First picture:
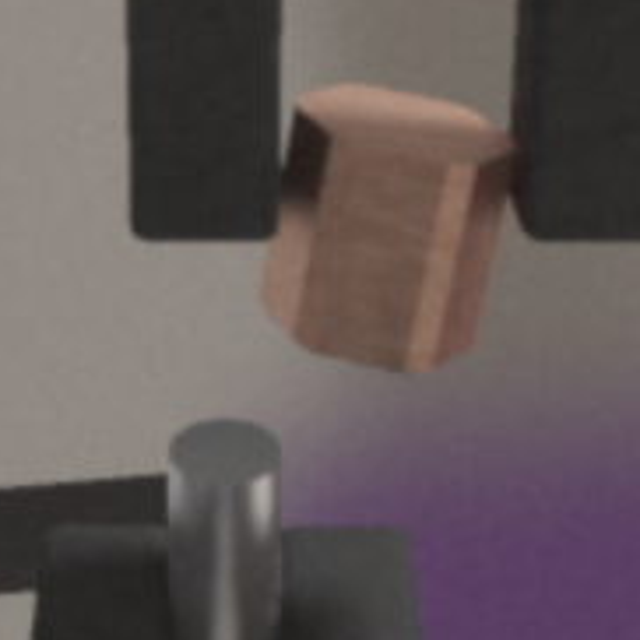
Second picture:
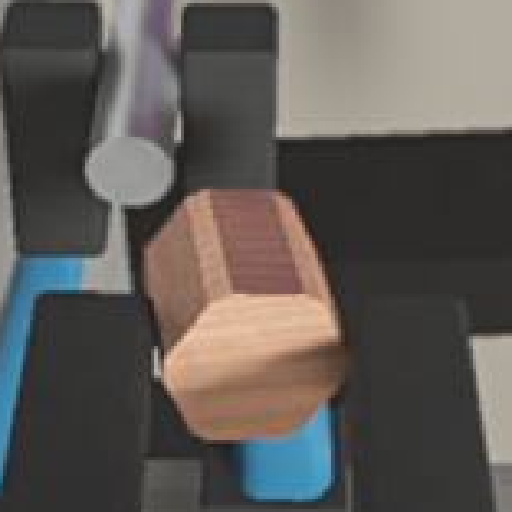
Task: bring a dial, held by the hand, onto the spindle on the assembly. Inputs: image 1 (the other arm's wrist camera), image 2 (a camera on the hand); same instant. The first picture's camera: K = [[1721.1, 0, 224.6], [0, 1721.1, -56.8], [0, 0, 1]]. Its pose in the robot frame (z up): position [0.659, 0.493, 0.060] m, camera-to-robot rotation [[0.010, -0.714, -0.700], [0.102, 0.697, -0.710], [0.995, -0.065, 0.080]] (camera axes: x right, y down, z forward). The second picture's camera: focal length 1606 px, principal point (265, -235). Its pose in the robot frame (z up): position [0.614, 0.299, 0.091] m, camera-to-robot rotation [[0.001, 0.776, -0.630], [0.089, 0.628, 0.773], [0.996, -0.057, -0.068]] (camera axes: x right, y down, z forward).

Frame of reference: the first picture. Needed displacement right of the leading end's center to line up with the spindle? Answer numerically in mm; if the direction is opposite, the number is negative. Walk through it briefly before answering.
Leading end at (363, 322), spindle at (225, 451)
Gap along the axis ≈ 10.3 mm
Pushed straight on, it lands at (360, 455)
Its miss has a component of 135.2 px right
Scale that way ≈ 14.67 px/mm
Offset = 135.2 / 14.67 = 9.2 mm
So: -9.2

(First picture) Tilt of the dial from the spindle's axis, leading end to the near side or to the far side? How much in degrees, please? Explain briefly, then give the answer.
If it were straight, the dial would be seen about 60° from end-on
It's seen about 67° from end-on
Its tail end leans 67 - 60 = 7° to the far side, so its leading end points to the near side
So: Near side, 7°

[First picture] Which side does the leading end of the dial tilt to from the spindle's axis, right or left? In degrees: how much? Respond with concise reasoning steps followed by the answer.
Leading end at (363, 322)
10 mm back along its center line: (393, 182)
If it were straight, that would be at (367, 186)
The difference has a component of 26.4 px right
At about 15.5 px/mm, that's 26.4 / 15.5 = 1.7 mm
Its tail end leans asin(1.7 / 10) = 10° that way, so its leading end points left
So: Left, 10°

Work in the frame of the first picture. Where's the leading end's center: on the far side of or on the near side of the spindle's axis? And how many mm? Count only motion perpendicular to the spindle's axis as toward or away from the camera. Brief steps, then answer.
The first picture: leading end at (363, 322), spindle at (225, 451)
The second picture: leading end at (228, 256), spindle at (129, 171)
Let g be the gap along the axis, d the offset away from the first picture's camera, and s the offset to the right in the first picture
s ≈ 9.2 mm
In the first picture it looks 8.1 mm out along the axis: 0.82 g + 0.57 d - 0.03 s = 8.1
In the second picture it looks 6.1 mm out along the axis: 0.63 g - 0.77 d - 0.05 s = 6.1
Solving: g = 10.3 mm, d = -0.1 mm
So: Near side, 0.1 mm
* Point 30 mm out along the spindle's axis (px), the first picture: (225, 42)
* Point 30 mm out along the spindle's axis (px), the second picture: (97, 436)
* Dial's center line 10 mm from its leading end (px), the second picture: (248, 333)
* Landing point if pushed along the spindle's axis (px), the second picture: (231, 177)
